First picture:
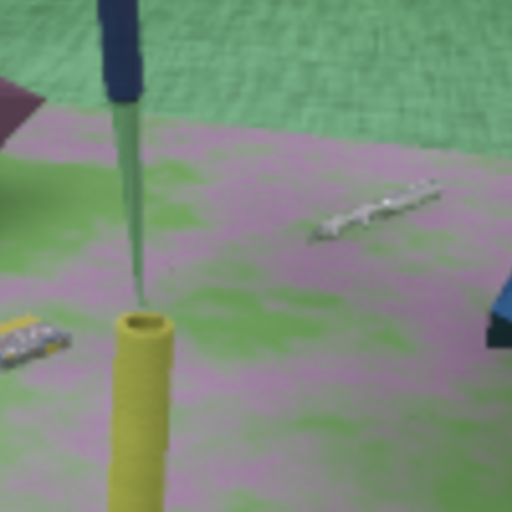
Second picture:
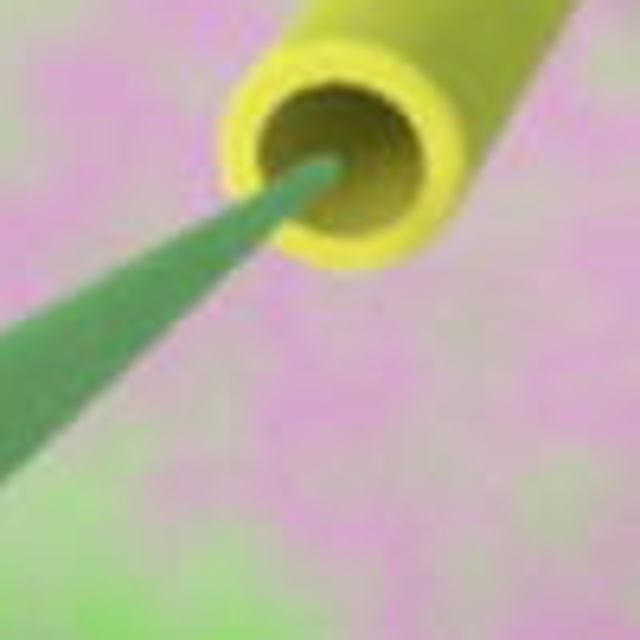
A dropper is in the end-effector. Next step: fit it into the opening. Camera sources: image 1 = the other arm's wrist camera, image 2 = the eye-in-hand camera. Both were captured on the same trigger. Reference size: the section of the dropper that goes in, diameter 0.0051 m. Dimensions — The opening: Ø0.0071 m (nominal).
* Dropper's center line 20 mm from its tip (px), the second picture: (128, 309)
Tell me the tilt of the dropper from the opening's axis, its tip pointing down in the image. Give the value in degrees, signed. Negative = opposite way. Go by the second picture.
+6
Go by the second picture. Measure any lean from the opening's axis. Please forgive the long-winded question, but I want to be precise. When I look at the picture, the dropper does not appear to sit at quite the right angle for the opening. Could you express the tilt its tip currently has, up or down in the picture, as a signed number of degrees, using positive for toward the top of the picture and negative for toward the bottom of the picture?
-6°
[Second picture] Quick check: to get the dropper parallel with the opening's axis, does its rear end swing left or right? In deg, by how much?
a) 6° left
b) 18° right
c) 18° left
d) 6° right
d
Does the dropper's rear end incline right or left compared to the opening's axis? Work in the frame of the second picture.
Left
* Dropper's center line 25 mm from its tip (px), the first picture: (131, 175)
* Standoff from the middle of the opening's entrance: 2.7 mm
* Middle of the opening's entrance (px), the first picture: (145, 322)
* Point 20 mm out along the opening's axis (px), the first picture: (151, 213)
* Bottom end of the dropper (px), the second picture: (328, 166)
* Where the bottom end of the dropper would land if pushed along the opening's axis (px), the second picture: (344, 142)
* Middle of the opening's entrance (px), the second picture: (340, 160)
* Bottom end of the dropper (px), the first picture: (141, 307)
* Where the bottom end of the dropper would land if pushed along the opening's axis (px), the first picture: (141, 321)
